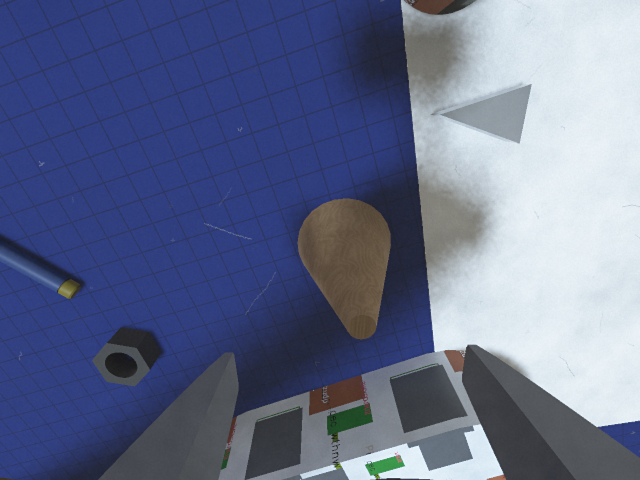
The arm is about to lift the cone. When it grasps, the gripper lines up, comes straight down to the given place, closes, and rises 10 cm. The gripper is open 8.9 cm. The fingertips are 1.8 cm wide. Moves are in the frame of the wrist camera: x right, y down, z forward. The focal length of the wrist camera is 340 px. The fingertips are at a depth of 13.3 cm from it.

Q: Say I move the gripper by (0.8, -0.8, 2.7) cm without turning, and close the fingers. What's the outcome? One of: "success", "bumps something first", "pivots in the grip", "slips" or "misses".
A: success

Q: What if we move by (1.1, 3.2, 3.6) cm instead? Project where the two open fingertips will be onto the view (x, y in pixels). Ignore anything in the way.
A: (276, 405) and (455, 399)

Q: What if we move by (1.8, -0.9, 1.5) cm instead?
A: (287, 335) and (491, 328)
